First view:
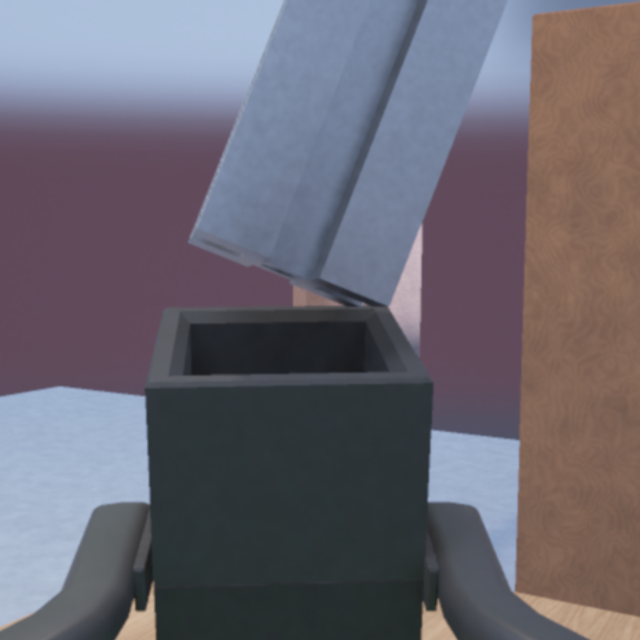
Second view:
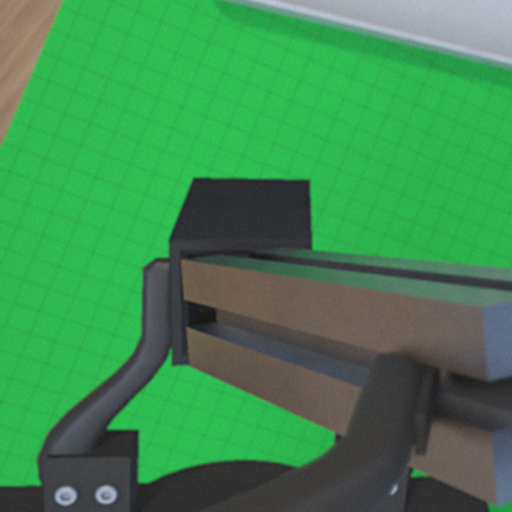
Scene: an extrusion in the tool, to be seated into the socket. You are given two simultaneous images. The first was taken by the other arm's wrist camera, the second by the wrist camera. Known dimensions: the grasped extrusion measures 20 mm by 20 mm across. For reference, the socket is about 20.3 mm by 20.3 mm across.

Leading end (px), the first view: (280, 271)
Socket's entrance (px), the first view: (282, 338)
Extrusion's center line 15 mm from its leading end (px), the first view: (331, 140)
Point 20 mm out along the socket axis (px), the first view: (282, 146)
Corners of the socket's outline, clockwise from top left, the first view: (189, 313), (365, 311), (394, 368), (181, 371)
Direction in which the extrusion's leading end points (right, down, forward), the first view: [-0.36, 0.93, -0.03]
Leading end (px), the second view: (239, 305)
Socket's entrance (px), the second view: (241, 303)
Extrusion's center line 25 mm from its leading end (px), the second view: (289, 317)
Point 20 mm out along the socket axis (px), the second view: (235, 347)
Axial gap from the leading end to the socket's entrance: 7 mm
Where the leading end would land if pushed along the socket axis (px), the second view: (241, 292)
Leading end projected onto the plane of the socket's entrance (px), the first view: (280, 331)

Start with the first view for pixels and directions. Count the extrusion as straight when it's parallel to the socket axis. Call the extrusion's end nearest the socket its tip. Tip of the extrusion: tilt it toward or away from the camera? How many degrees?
Away, 18°

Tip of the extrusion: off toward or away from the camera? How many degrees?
Toward, 18°

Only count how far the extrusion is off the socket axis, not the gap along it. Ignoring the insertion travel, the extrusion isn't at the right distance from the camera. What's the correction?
Bring it closer to the camera.

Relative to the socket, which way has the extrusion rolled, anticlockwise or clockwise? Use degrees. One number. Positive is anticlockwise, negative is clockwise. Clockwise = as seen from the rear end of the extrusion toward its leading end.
2

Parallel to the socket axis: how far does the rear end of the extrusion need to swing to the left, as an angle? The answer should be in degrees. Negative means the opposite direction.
21

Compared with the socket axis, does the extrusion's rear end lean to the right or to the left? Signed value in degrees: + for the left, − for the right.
-21
